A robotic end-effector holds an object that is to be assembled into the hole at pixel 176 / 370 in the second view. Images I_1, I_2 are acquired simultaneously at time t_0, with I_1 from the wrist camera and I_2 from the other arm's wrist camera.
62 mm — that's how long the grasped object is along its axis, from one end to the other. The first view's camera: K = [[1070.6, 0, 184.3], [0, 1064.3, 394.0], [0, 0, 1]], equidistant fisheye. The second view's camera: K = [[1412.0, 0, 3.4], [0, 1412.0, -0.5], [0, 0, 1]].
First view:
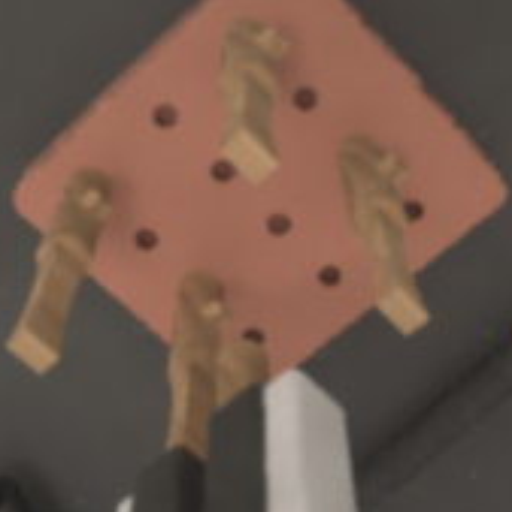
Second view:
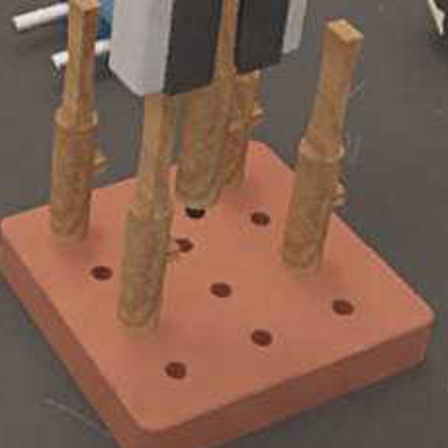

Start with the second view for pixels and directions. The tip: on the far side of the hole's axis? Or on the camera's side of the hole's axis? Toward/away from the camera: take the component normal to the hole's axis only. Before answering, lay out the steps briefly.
The second view: tip at (194, 213), hole at (176, 370)
The first view: tip at (243, 347), hole at (253, 338)
Let g be the gap along the axis, d the offset away from the second view's camera, and s the offset to the right in the second view
s ≈ -0.5 mm
In the second view it looks 28.3 mm out along the axis: 0.68 g + 0.73 d = 28.3
In the first view it looks 1.5 mm out along the axis: 0.5 g - 0.87 d - 0.07 s = 1.5
Solving: g = 26.9 mm, d = 13.8 mm
Answer: Far side
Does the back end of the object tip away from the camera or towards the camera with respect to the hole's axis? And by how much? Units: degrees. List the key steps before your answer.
Tip at (194, 213)
20 mm back along its center line: (205, 127)
If it were straight, that would be at (206, 127)
The difference has a component of 0.1 px away from the camera
At about 3.47 px/mm, that's 0.1 / 3.47 = 0.0 mm
Its back end leans asin(0.0 / 20) = 0° that way
Answer: 0°
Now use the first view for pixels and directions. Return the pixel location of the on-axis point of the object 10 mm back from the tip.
(242, 380)
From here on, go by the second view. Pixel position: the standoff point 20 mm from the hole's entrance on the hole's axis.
(187, 292)
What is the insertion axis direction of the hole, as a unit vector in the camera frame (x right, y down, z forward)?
[-0.03, 0.84, 0.55]
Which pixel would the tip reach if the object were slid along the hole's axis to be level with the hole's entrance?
(180, 317)
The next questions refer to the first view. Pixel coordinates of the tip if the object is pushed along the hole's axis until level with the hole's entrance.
(243, 273)
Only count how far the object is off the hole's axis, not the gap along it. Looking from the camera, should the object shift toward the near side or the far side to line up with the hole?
Far side
